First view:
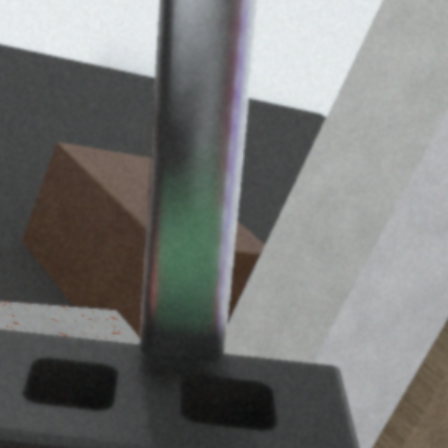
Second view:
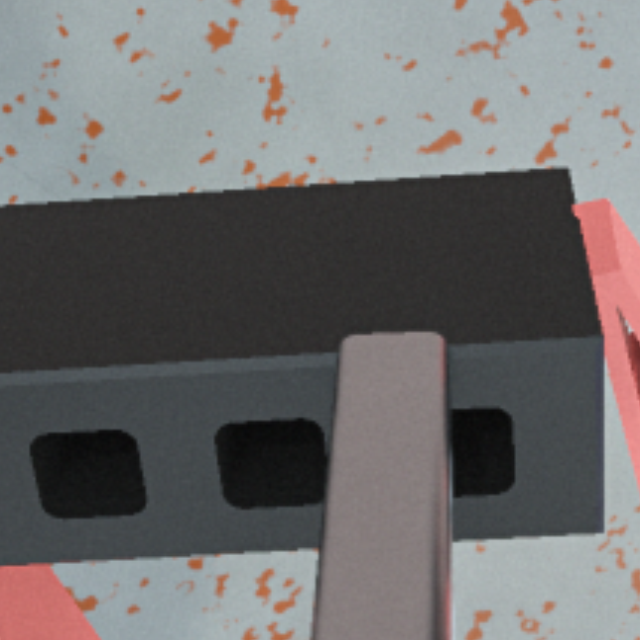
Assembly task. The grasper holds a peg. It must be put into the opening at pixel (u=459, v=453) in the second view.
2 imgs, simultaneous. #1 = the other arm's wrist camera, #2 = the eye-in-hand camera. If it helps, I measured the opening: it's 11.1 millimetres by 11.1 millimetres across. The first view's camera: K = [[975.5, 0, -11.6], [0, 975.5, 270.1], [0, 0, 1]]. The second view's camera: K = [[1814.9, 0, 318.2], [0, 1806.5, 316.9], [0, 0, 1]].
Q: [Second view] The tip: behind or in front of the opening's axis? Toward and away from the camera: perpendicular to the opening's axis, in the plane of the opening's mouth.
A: in front

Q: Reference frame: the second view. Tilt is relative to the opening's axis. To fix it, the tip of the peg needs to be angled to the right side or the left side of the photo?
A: It needs to be angled to the left side.

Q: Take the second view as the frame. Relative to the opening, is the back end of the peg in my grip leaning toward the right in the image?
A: No

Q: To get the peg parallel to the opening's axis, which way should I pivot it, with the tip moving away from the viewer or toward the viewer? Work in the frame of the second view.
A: toward
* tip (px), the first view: (181, 342)
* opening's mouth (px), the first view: (227, 401)
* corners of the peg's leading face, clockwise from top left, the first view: (145, 323), (218, 329), (220, 362), (142, 356)
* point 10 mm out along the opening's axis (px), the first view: (238, 328)
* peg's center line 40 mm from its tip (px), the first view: (205, 29)
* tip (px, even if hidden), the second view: (394, 377)
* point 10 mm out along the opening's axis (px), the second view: (463, 515)
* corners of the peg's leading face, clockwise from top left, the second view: (341, 337), (441, 332), (447, 416), (349, 420)
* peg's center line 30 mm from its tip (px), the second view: (387, 567)
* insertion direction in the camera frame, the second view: [0.02, -0.53, 0.84]
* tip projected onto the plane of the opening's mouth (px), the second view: (394, 369)
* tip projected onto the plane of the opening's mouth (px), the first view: (180, 351)

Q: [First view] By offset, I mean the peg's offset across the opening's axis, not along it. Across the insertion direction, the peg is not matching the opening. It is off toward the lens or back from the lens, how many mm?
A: Back from the lens, 10.3 mm.

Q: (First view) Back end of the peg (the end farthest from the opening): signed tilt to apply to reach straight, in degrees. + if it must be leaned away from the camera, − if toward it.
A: -3°

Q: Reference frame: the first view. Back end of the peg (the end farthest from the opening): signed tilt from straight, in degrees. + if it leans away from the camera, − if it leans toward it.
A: 3°

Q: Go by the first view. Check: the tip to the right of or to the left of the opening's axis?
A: left

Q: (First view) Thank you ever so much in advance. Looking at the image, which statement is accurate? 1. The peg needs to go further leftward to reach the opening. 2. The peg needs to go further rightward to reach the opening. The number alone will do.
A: 2
